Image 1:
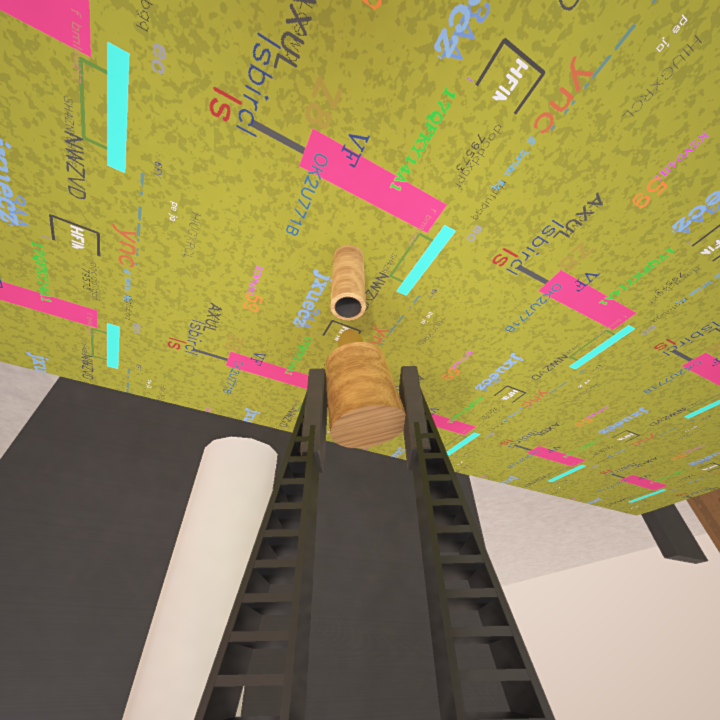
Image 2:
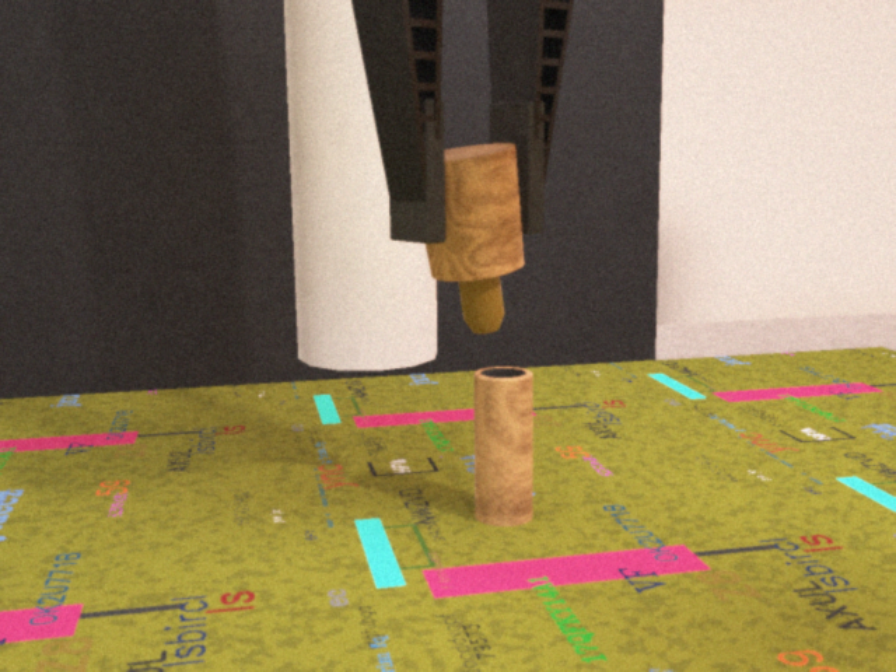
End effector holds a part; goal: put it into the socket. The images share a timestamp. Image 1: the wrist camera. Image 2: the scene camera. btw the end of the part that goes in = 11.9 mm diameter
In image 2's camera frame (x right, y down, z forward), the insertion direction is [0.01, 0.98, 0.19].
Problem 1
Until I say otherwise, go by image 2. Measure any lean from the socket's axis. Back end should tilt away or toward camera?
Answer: away
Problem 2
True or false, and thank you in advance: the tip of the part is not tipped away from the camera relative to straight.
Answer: False
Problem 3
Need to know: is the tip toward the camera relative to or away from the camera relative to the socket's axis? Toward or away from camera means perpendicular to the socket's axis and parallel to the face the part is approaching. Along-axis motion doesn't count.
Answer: away
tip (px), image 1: (348, 335)
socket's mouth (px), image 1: (348, 307)
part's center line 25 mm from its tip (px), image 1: (357, 375)
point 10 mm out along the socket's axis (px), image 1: (347, 321)
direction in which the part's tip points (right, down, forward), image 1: [-0.17, -0.73, 0.66]
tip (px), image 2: (485, 329)
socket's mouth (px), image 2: (503, 372)
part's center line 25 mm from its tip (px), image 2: (474, 245)
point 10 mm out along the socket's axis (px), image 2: (503, 338)
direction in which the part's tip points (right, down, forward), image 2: [0.14, 0.95, 0.28]
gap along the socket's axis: 11.6 mm
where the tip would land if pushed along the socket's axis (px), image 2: (486, 369)
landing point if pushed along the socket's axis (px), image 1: (348, 318)
